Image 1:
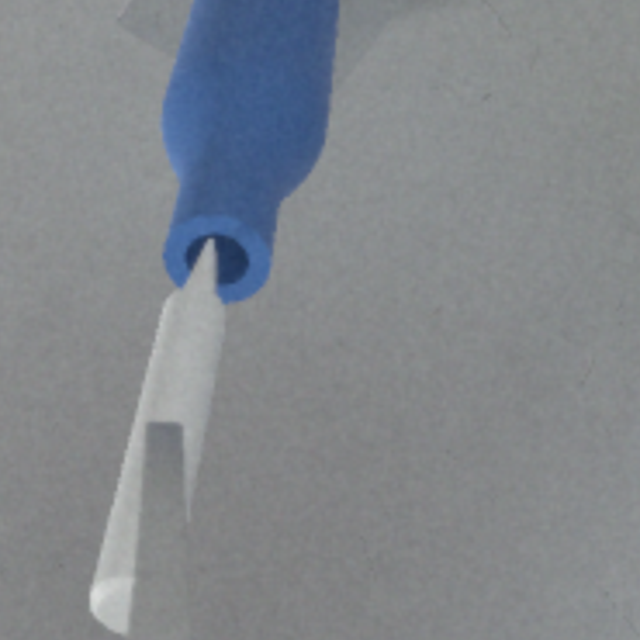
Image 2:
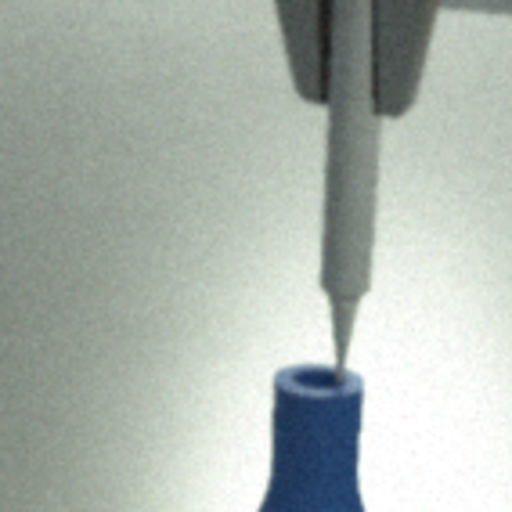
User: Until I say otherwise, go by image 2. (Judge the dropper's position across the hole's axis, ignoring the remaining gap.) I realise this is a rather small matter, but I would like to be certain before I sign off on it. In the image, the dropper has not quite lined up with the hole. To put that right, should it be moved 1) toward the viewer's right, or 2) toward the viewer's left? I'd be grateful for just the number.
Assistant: 2
